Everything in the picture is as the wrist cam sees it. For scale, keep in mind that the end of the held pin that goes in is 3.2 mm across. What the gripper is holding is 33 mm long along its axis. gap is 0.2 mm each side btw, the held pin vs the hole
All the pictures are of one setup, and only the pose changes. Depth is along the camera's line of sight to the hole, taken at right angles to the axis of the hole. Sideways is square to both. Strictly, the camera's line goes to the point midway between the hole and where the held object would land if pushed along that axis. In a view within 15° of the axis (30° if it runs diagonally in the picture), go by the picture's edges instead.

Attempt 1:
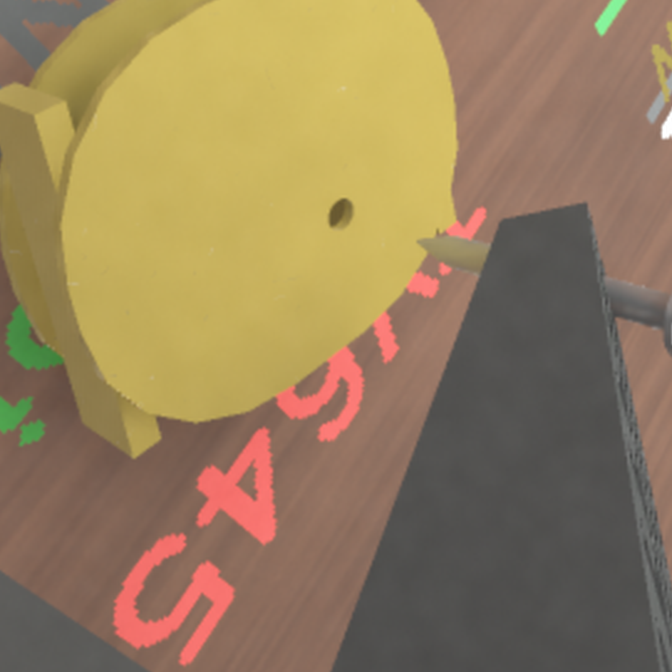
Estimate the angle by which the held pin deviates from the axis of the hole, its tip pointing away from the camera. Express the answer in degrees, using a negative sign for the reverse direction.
-3
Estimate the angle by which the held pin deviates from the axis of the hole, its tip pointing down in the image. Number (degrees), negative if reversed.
3
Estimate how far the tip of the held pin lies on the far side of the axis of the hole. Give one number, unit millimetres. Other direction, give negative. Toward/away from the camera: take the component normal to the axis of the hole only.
1
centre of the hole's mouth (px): [341, 214]

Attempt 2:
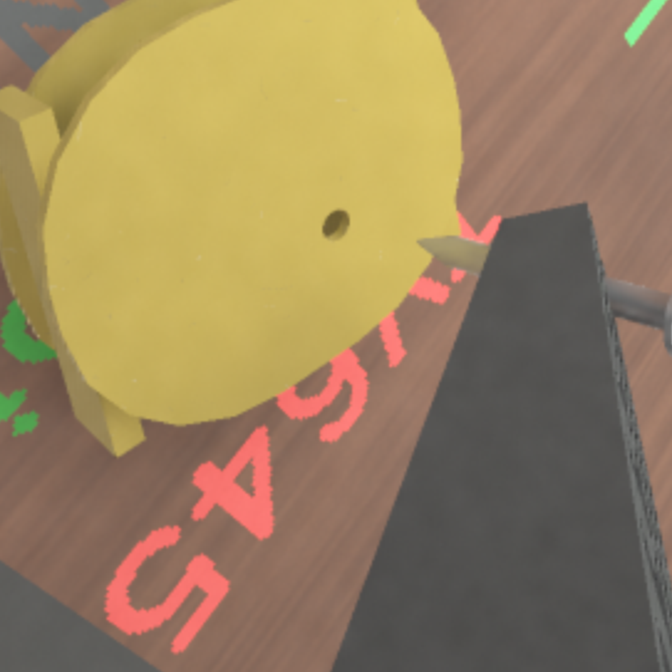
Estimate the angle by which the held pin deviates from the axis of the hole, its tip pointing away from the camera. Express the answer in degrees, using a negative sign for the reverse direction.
-5
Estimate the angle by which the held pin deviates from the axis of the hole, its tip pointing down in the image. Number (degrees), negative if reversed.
8
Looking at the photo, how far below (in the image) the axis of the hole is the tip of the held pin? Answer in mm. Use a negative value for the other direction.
-2
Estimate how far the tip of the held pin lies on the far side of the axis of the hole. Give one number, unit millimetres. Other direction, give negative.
1
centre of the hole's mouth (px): [336, 225]

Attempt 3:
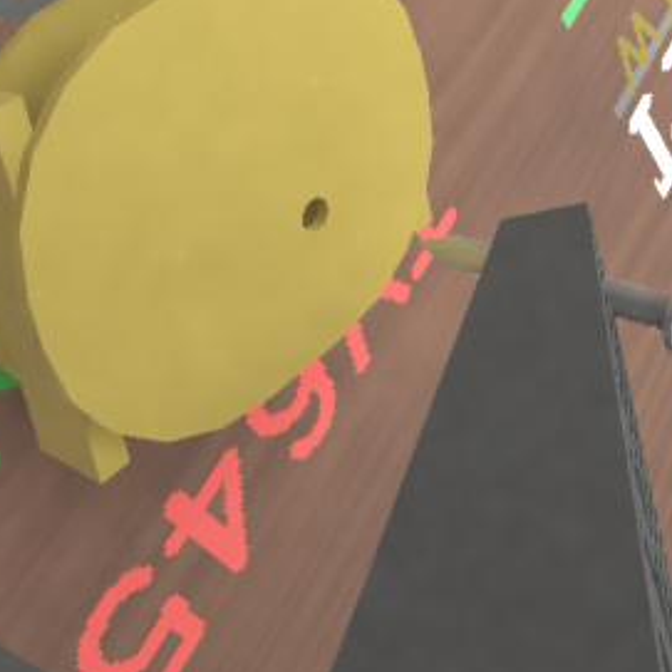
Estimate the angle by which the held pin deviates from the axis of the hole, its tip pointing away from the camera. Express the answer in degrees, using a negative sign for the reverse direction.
0
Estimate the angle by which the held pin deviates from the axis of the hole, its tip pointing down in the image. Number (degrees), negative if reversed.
0
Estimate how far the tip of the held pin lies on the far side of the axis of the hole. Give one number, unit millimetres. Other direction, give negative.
8
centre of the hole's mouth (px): [315, 214]

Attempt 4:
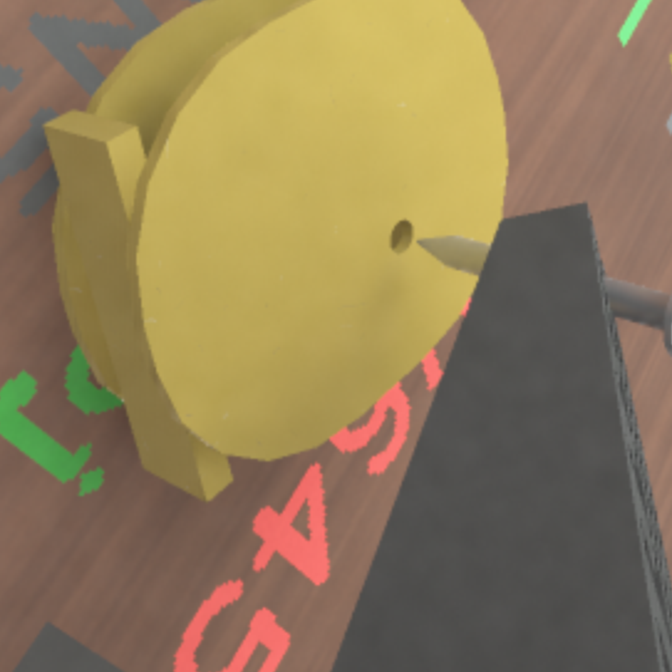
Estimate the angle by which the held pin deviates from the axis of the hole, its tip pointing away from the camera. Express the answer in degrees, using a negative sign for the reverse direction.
0
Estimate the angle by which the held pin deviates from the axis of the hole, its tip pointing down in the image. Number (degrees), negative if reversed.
0
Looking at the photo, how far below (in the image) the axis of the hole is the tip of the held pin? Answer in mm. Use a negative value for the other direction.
0
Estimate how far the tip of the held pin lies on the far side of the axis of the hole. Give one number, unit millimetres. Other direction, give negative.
0
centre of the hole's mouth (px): [401, 236]

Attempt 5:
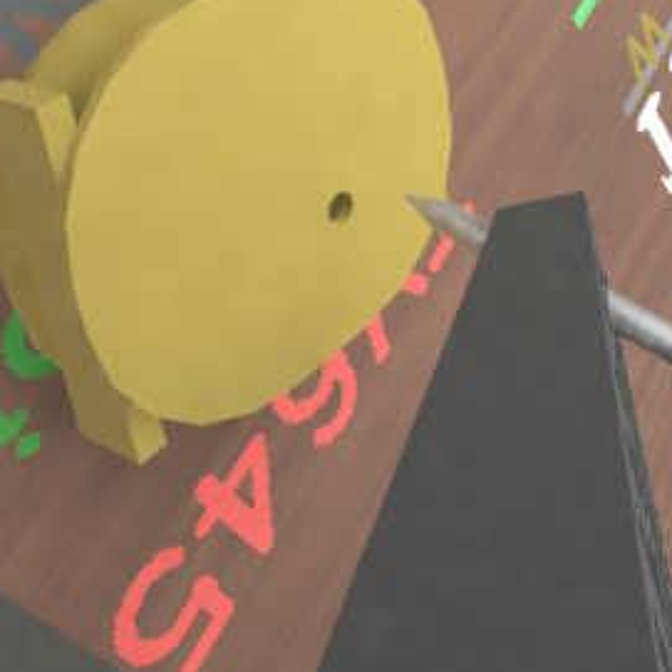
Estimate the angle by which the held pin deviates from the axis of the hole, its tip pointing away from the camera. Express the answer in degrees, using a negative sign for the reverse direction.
-17
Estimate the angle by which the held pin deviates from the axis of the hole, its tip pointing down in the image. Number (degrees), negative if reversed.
-13
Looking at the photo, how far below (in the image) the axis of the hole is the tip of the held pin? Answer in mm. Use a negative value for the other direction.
-3
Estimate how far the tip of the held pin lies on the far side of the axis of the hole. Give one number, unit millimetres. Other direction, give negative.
-2
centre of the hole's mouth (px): [340, 208]

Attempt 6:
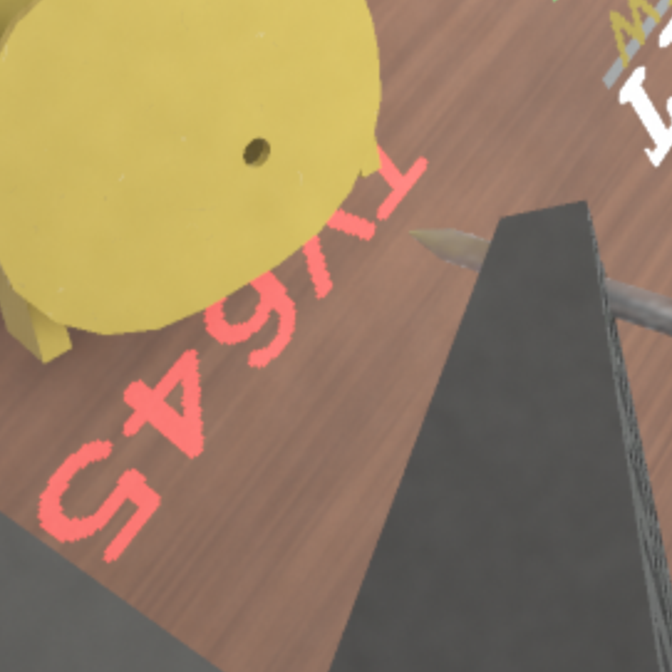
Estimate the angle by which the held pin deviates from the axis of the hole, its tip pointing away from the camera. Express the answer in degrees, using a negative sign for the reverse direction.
-11
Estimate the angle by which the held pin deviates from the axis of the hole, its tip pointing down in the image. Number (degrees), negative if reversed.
6
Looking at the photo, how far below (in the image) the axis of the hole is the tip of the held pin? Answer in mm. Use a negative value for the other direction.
1
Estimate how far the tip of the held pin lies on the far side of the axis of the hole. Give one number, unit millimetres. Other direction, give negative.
3
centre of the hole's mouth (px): [256, 152]

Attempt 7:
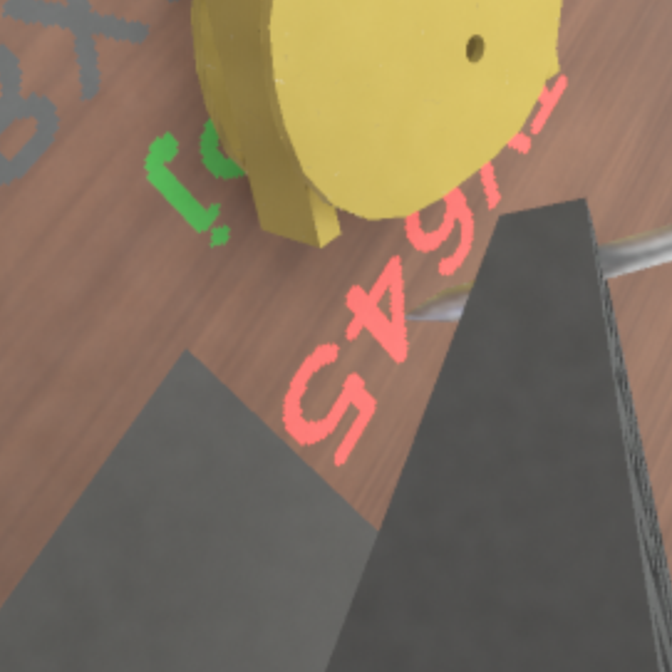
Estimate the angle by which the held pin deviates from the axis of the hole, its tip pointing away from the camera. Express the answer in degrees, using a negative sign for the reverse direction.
-16
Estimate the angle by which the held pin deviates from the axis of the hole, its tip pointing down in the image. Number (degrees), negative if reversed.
27
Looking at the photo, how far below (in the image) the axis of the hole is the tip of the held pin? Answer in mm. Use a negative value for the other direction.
29
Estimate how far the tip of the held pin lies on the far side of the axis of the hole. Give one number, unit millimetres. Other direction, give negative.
-17
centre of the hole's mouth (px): [475, 48]

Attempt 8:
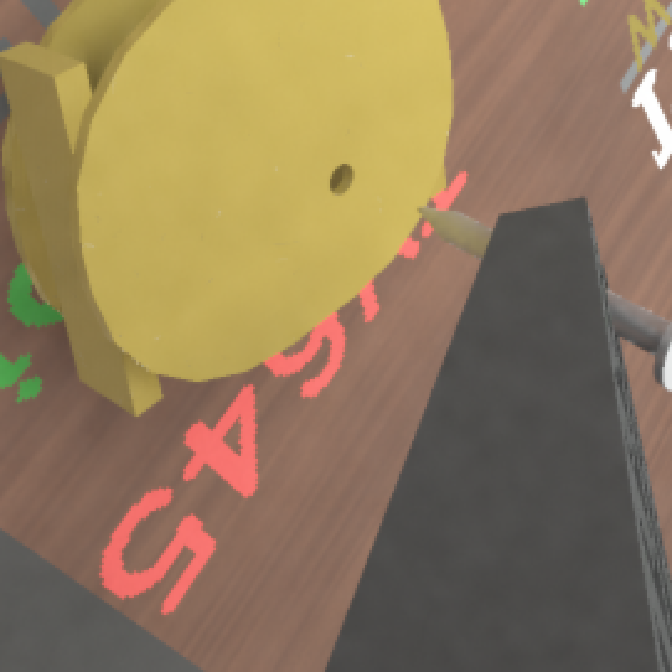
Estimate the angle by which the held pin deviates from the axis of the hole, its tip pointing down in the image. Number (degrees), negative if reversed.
-5
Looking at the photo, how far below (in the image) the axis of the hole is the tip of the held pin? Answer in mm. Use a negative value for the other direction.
0
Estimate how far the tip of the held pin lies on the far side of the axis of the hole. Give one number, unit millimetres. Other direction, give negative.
0
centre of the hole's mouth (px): [341, 179]
